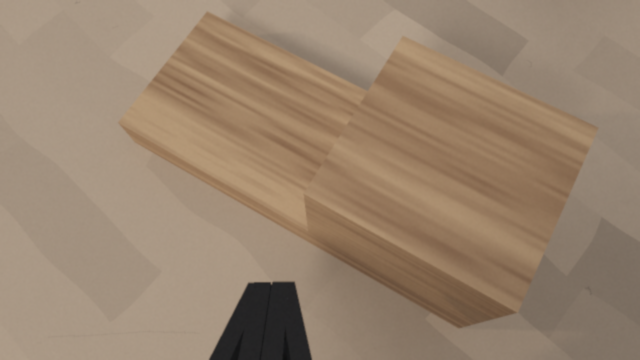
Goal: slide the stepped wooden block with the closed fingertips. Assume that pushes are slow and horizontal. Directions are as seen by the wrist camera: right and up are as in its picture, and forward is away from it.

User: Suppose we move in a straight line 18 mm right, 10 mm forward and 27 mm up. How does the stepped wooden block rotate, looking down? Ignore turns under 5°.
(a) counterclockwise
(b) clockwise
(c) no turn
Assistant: c
